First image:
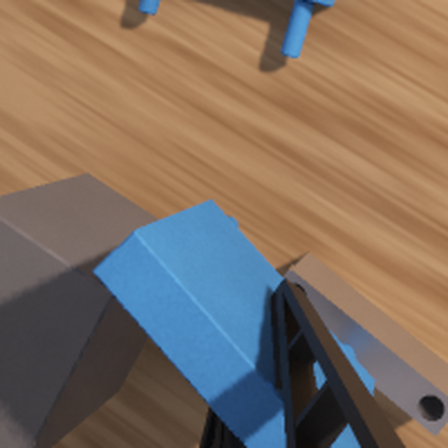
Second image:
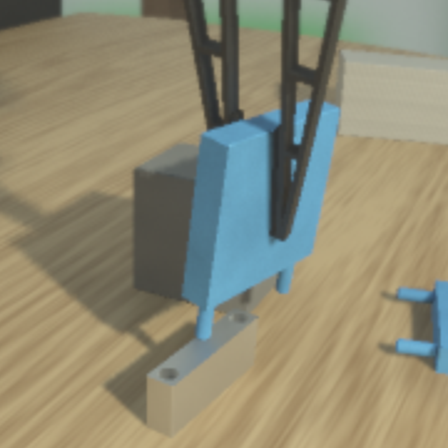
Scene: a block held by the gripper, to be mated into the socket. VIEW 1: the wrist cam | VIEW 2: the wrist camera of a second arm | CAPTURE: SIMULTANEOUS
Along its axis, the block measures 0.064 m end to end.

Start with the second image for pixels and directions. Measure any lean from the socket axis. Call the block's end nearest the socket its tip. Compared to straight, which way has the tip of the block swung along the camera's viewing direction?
Away from the camera
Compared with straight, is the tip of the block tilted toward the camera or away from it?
The tip is tilted 6° away from the camera.
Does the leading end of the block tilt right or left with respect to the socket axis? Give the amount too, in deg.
Left, 4°
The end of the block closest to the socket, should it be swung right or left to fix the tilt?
It should be swung right.
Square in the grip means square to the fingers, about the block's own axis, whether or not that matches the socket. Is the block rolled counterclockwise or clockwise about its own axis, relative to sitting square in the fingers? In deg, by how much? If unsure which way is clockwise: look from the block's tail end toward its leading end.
Clockwise, 10°
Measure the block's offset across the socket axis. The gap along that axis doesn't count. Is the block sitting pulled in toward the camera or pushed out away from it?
Pushed out away from the camera, 18.3 mm.
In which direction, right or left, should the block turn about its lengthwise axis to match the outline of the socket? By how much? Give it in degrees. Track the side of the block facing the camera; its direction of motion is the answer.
Right, 10°
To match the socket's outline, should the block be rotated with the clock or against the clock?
against
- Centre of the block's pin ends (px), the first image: (286, 289)
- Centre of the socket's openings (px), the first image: (361, 350)
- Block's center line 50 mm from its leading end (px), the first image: (240, 350)
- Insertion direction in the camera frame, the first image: [0.25, -0.04, 0.97]
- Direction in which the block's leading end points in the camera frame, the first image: [0.14, 0.02, 0.99]
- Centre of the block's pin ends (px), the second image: (244, 312)
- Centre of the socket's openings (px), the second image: (206, 344)
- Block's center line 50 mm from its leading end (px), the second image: (268, 165)
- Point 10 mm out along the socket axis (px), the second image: (207, 314)
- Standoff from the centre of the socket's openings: 0.9 mm
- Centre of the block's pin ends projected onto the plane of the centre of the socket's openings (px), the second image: (244, 315)
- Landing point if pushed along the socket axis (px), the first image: (287, 288)
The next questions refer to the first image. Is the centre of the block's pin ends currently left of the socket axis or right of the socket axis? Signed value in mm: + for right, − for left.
-16.9
